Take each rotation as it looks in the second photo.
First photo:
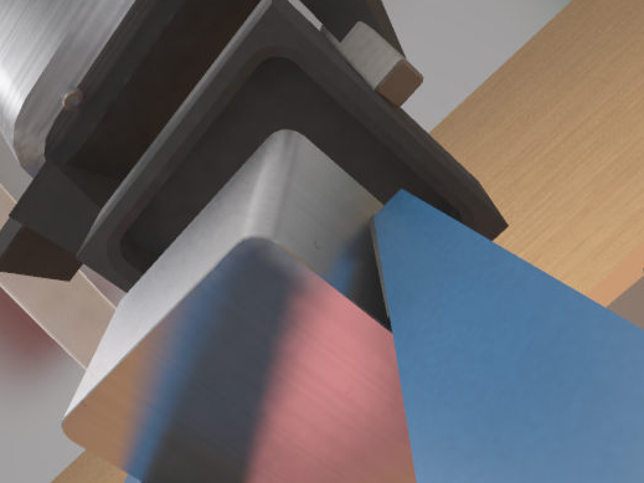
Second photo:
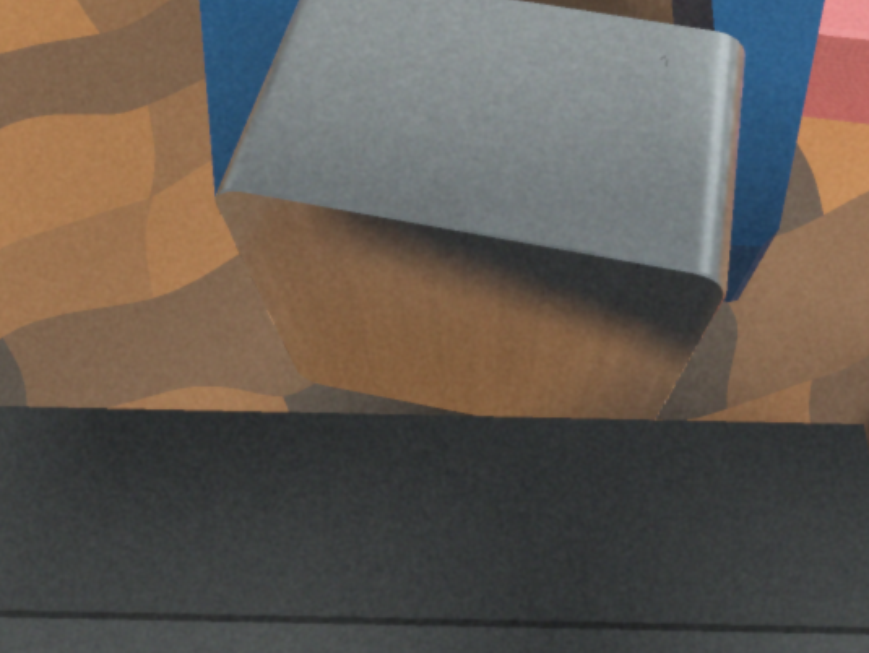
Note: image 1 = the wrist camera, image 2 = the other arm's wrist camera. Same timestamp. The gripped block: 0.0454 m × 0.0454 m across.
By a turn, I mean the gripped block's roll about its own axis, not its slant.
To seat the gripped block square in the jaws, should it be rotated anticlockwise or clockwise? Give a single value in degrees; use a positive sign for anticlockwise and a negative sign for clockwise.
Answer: 0.0
